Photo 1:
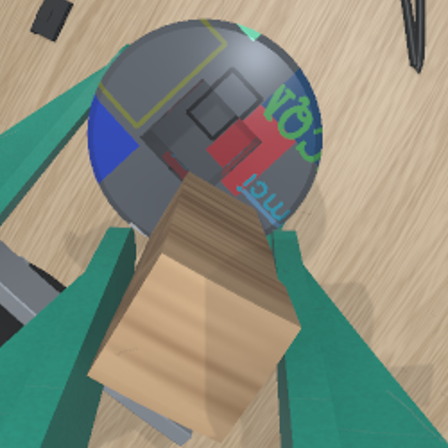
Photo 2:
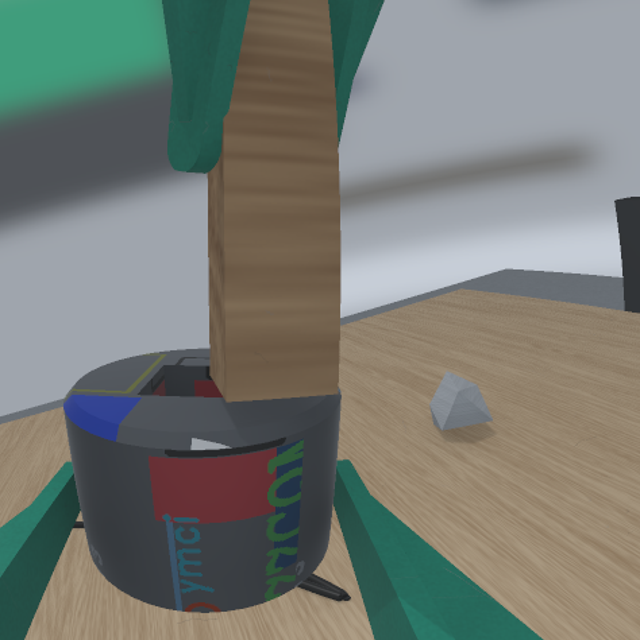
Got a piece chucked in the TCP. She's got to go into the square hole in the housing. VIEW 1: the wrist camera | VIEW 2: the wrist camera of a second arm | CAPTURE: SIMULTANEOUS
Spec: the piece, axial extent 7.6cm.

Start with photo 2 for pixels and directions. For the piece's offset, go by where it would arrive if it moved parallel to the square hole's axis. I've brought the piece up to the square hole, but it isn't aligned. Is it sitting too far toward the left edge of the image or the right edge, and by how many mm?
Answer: The right edge, 13 mm
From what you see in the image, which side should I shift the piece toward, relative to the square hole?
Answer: The left
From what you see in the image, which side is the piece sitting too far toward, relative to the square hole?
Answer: The right
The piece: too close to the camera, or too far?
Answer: Too close
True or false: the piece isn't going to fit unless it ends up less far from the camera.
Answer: False
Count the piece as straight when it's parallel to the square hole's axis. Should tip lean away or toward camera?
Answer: away
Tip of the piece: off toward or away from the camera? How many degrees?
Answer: Toward, 4°
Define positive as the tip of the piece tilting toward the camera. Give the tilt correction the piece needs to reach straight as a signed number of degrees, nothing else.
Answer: -4
